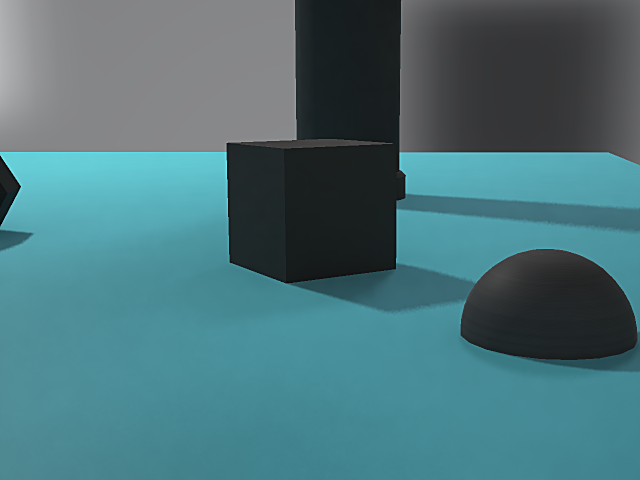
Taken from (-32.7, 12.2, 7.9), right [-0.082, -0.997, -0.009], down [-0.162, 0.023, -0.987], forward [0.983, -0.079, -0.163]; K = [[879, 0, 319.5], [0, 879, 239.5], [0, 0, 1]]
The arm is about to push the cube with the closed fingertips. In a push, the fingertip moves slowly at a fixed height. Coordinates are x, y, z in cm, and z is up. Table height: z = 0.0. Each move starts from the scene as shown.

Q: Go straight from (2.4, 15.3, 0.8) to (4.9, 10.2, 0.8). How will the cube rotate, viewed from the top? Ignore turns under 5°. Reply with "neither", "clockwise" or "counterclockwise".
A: counterclockwise

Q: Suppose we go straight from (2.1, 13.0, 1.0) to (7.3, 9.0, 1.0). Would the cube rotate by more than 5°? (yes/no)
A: yes

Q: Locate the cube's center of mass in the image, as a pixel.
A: (310, 205)
